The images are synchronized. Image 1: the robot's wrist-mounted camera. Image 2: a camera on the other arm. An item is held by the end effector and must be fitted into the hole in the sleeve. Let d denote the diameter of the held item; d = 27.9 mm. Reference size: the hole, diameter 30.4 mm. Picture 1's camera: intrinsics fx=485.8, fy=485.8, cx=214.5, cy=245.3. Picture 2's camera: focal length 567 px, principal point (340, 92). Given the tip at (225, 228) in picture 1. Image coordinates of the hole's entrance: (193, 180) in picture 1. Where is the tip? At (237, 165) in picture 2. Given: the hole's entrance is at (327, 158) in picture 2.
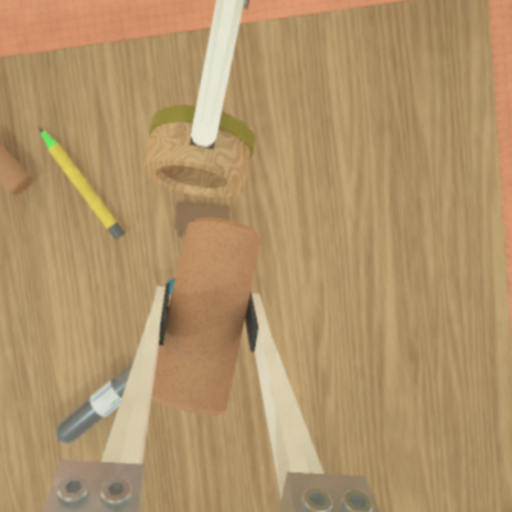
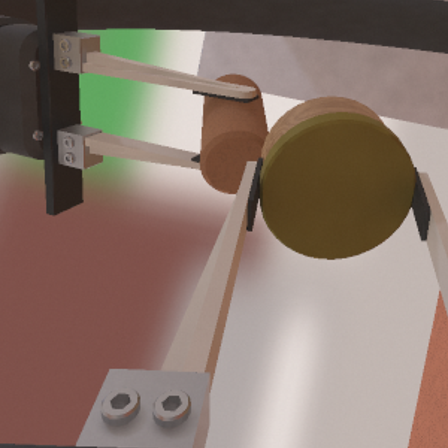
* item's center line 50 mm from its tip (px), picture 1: (196, 361)
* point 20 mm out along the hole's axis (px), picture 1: (185, 223)
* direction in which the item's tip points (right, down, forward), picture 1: [0.21, -0.95, 0.21]
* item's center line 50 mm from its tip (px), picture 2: (234, 112)
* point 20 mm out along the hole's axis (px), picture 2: (319, 134)
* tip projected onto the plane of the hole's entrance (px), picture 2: (237, 200)
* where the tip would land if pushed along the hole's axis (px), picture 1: (236, 164)
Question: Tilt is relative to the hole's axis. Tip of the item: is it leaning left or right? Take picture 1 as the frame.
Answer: Right.
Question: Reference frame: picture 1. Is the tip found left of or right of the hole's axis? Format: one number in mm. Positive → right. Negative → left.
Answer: 16
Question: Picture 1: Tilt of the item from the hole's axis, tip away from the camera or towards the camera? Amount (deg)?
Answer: away, 1 degree
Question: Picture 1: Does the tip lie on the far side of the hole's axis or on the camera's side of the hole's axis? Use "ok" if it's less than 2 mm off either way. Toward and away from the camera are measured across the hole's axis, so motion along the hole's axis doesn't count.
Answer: camera's side
